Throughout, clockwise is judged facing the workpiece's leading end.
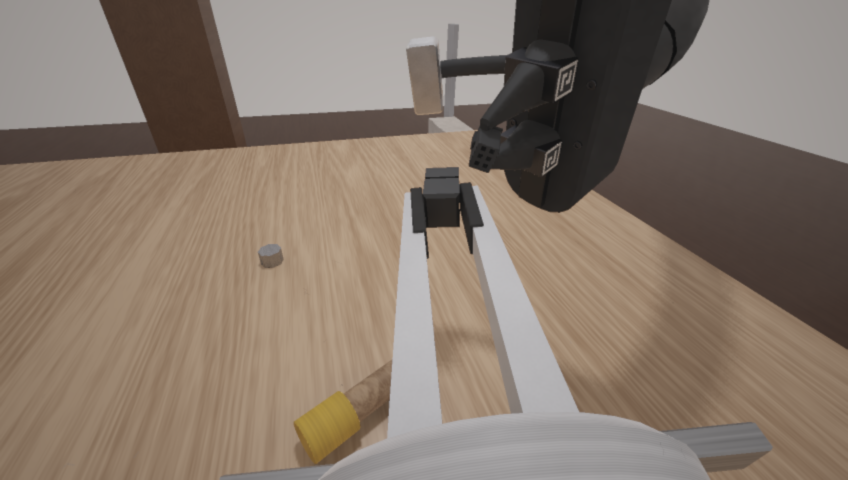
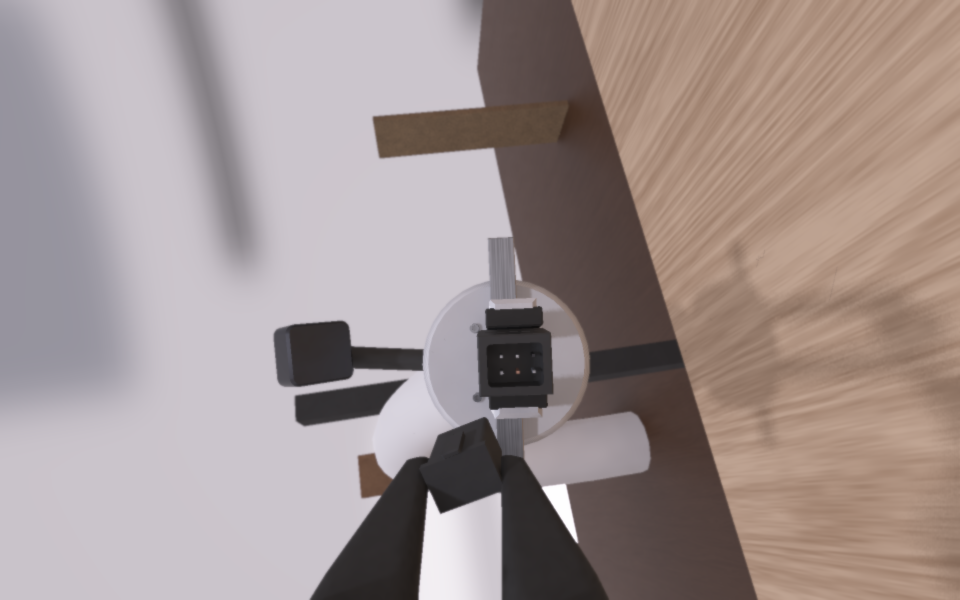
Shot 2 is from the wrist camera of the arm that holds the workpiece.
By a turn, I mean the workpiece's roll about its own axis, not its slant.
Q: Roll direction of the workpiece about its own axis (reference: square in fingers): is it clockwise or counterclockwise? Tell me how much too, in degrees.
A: Clockwise, 20°
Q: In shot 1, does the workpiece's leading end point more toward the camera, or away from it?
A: Toward
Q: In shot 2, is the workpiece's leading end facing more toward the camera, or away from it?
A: Away
